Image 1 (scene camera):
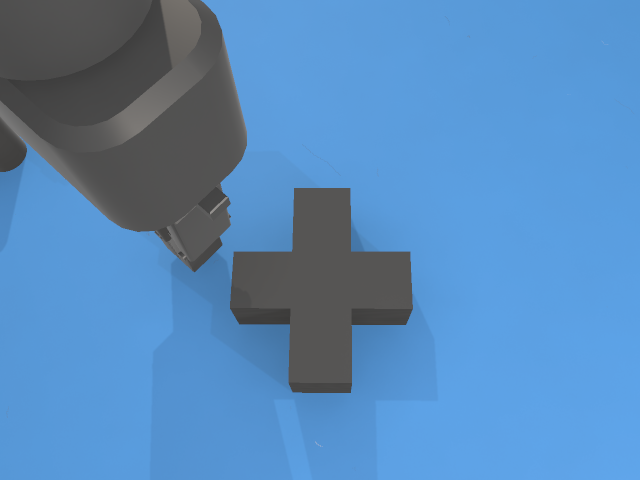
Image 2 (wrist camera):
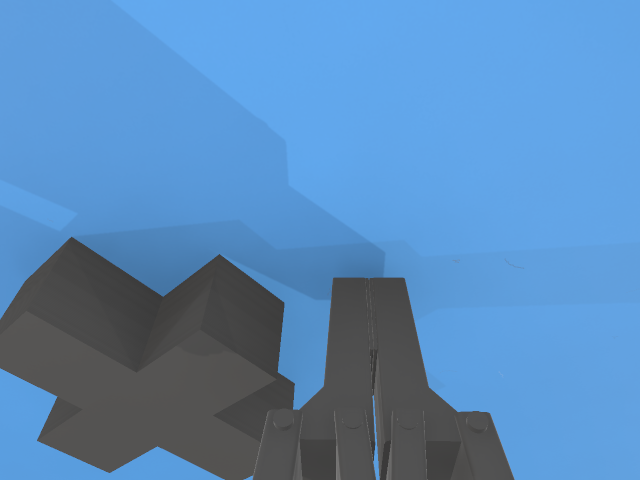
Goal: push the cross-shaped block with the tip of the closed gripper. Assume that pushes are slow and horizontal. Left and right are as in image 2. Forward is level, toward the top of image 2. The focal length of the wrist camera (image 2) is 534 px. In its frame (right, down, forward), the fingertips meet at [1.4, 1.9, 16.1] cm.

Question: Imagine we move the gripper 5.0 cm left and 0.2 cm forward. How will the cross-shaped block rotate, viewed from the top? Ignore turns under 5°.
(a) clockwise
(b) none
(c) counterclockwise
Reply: c

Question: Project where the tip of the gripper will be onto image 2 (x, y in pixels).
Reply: [200, 294]

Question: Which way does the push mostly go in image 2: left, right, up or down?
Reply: left

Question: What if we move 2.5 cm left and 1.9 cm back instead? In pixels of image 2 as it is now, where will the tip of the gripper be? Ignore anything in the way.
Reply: [285, 340]

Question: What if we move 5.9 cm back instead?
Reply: [358, 413]

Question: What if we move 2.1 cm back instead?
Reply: [363, 346]

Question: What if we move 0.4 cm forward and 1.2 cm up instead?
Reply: [371, 322]

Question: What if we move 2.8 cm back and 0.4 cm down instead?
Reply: [362, 351]
